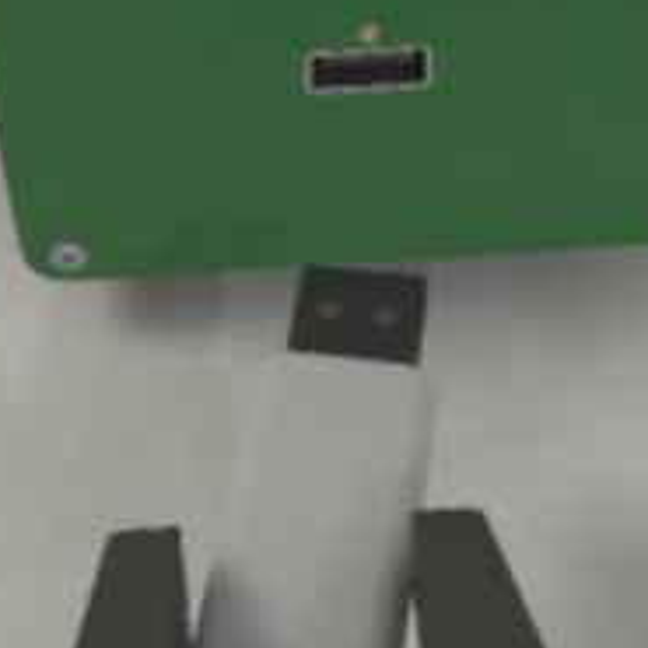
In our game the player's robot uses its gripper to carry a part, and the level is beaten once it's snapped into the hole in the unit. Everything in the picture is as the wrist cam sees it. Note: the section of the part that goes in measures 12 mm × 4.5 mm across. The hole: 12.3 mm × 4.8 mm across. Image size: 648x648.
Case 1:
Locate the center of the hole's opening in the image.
[368, 69]

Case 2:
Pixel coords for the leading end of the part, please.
[366, 283]

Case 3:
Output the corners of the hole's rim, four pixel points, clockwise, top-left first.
[309, 56], [427, 48], [426, 82], [310, 90]

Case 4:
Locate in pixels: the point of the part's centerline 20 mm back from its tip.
[334, 454]

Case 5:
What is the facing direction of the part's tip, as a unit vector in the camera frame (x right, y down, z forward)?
[0.17, -0.73, 0.67]

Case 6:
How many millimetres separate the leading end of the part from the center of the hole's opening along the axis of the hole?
26 mm

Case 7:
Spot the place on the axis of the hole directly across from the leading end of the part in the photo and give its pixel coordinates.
[391, 255]

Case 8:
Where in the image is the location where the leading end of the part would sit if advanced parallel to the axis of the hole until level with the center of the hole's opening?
[346, 97]

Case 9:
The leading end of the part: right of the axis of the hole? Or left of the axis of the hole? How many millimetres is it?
3 mm left

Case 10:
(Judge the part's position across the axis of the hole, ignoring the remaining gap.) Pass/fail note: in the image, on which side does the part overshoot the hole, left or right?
Left

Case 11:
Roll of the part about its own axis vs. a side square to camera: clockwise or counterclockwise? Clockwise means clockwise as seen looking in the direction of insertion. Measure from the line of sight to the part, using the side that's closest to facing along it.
Counterclockwise

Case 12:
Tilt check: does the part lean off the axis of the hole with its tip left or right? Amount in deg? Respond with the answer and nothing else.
13° right

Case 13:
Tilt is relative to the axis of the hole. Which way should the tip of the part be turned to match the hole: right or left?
Left

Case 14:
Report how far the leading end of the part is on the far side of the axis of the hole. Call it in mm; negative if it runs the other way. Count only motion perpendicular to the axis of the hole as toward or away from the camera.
4

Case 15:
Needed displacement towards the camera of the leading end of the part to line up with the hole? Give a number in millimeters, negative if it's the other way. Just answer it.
4
